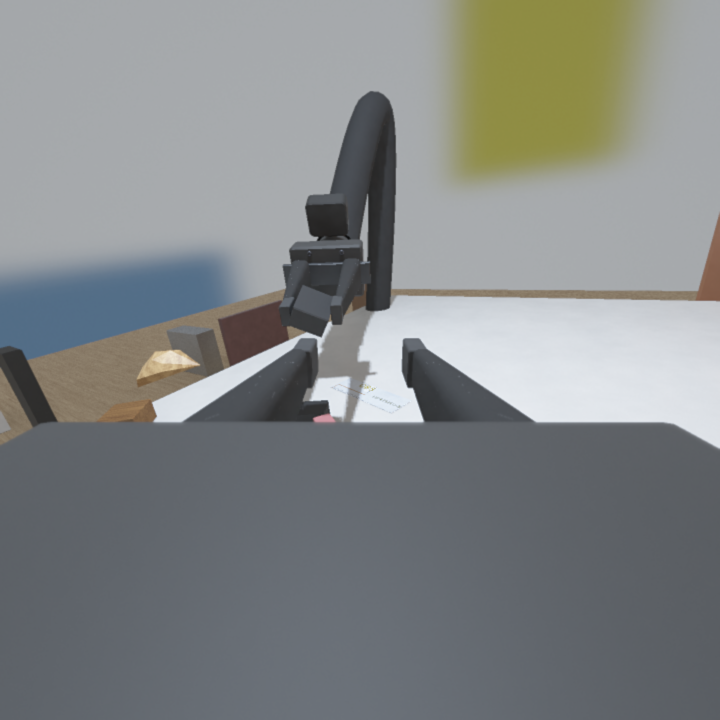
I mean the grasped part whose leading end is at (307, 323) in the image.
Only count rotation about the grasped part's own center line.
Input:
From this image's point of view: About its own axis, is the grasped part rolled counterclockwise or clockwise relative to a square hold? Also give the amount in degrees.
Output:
Clockwise, 25 degrees
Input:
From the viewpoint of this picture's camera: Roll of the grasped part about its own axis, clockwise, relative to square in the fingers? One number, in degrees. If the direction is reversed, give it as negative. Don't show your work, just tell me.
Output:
25
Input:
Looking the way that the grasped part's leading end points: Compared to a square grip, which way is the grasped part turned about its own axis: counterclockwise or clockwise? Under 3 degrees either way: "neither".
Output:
Counterclockwise
